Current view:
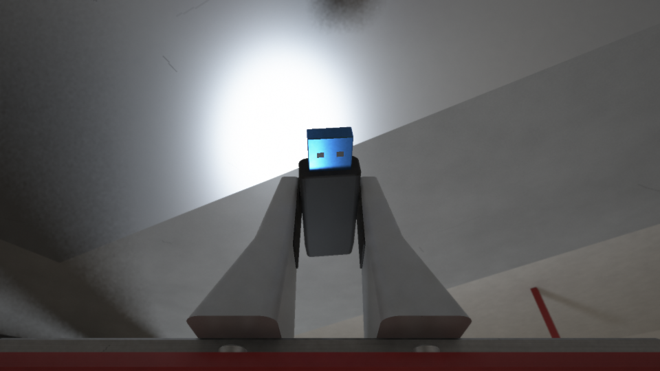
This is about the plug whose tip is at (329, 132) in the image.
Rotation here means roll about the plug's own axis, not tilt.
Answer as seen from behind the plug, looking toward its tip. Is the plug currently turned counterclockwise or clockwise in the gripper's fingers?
clockwise
